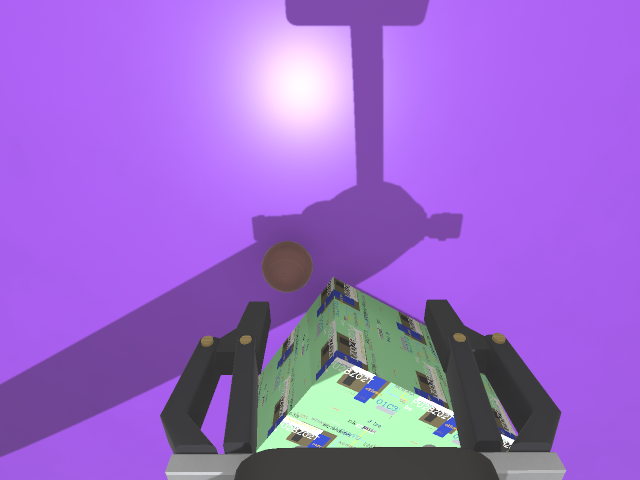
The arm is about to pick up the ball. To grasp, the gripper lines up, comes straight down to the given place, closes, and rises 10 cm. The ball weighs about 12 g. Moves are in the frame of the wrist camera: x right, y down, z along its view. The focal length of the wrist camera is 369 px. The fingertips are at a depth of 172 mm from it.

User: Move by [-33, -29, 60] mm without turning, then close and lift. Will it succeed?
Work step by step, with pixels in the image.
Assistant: Open fingertips: [230, 246] and [344, 245]
Their height above the table: 20 mm
Way in: clear.
The fingers overlap it by 9 mm from their tips.
They only catch its edge, so the first finger pushes it aside.
Answer: No
